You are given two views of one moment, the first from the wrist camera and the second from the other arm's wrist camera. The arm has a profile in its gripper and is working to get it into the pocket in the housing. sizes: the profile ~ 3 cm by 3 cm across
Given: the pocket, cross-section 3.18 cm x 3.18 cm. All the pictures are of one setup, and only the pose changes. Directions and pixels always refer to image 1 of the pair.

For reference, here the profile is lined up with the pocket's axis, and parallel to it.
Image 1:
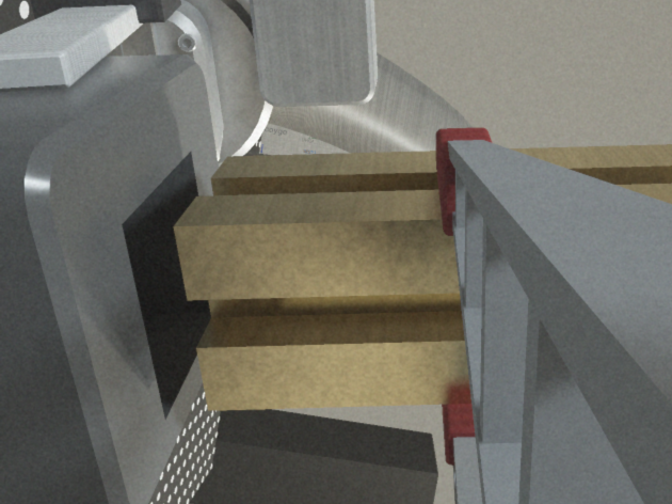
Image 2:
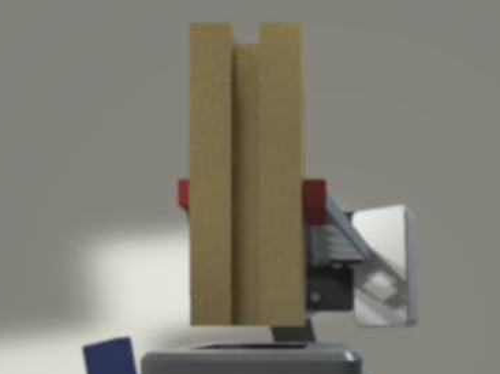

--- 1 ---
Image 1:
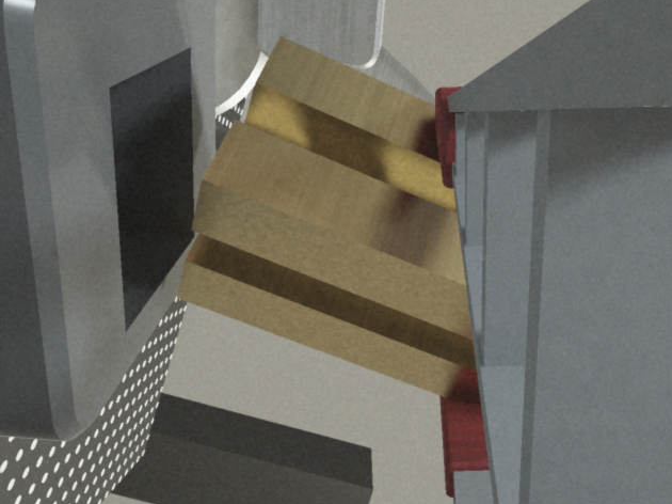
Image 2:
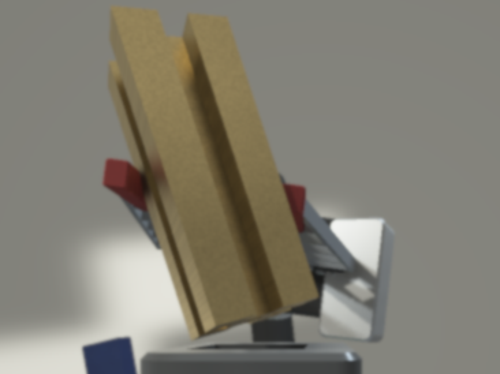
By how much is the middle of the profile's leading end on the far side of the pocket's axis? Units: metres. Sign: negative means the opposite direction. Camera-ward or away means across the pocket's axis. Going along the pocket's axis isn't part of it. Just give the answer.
+0.005
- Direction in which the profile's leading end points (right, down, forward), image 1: [-0.91, -0.37, -0.18]

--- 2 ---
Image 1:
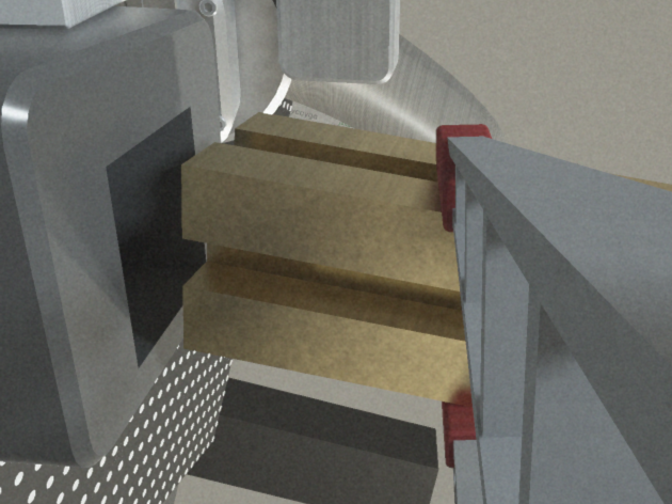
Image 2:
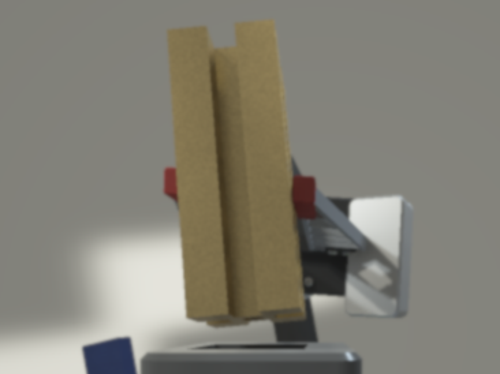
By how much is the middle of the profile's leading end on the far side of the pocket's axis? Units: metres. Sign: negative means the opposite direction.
+0.003
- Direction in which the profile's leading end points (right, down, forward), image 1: [-0.98, -0.18, 0.07]

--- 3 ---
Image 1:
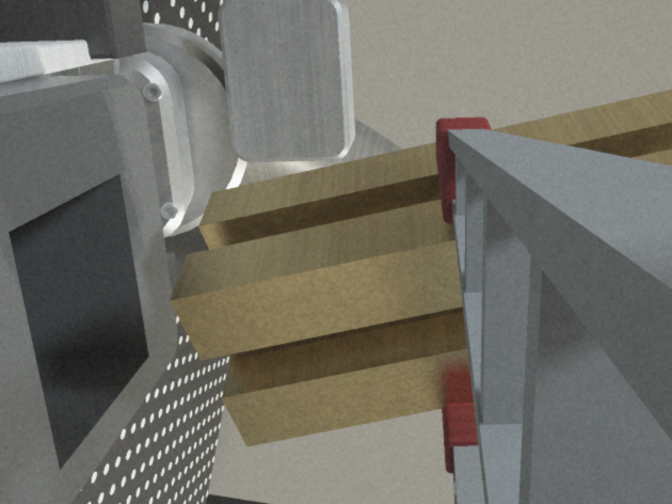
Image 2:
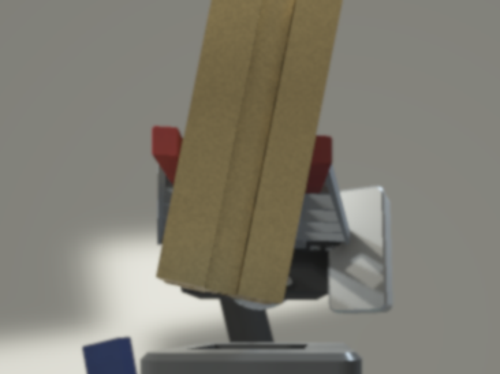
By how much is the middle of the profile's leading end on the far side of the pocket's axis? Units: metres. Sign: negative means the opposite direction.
+0.015
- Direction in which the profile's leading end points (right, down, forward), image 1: [-0.98, 0.21, 0.07]
